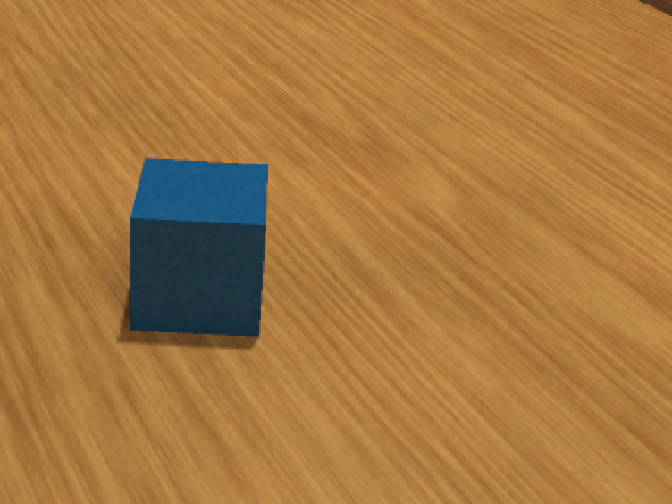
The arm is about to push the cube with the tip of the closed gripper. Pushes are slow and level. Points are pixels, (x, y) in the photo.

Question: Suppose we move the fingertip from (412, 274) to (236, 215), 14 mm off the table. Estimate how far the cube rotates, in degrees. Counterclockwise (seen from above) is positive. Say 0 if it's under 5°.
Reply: 35
